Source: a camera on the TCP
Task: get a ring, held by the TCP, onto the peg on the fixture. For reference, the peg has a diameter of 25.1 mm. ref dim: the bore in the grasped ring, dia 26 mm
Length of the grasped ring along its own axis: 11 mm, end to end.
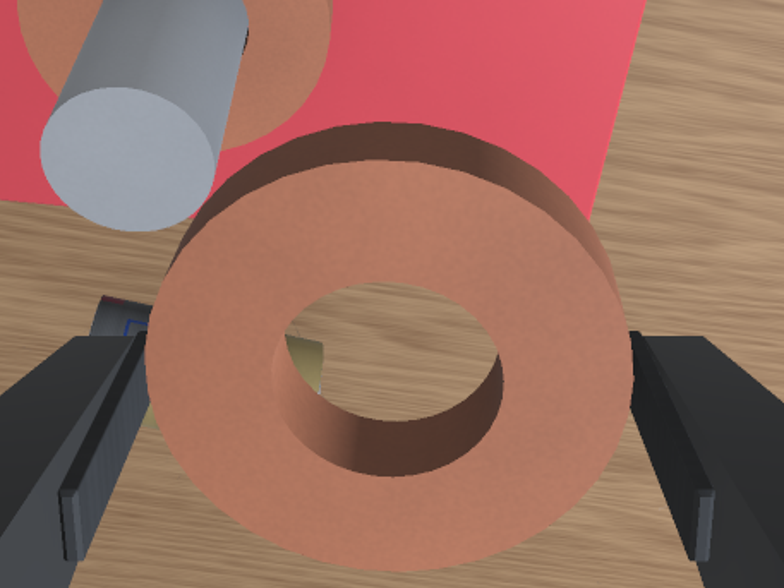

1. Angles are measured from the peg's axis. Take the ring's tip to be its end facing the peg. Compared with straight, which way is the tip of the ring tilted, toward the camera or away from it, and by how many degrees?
Away from the camera, 9°

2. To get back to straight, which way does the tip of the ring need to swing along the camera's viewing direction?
Toward the camera

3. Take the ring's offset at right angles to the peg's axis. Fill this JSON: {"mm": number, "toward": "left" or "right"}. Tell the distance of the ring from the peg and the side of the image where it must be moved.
{"mm": 37.6, "toward": "left"}

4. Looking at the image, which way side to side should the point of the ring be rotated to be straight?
Left
